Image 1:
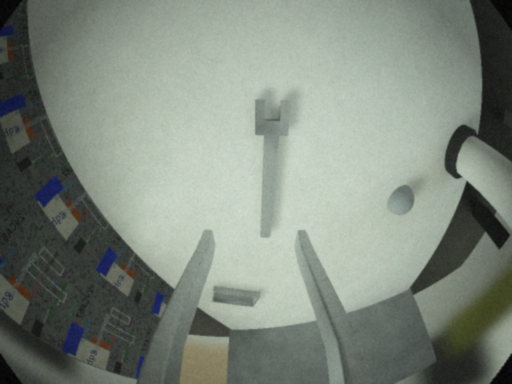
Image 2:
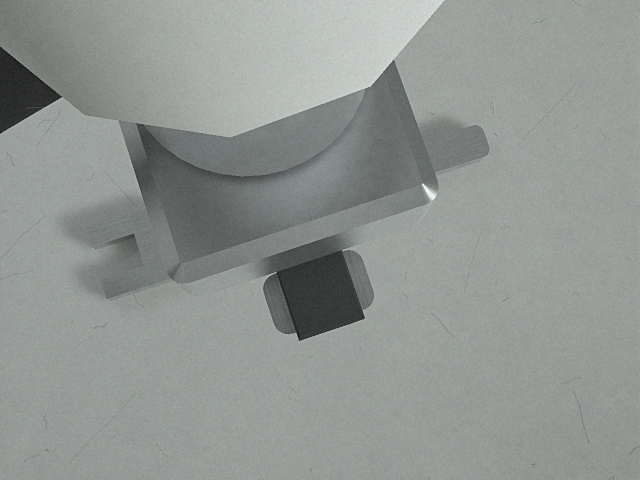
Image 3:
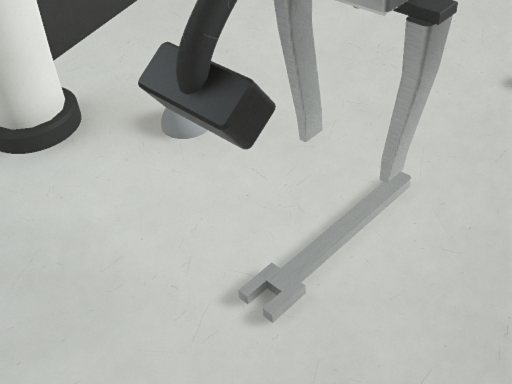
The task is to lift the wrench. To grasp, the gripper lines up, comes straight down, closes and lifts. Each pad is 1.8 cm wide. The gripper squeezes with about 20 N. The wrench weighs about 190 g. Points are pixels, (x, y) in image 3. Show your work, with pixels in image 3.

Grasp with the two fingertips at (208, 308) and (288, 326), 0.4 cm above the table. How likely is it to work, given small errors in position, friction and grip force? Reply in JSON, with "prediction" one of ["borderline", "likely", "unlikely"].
Way in: clear.
The fingers overlap it by 0.5 cm from their tips.
They only catch its edge, so the first finger pushes it aside.
Answer: {"prediction": "unlikely"}
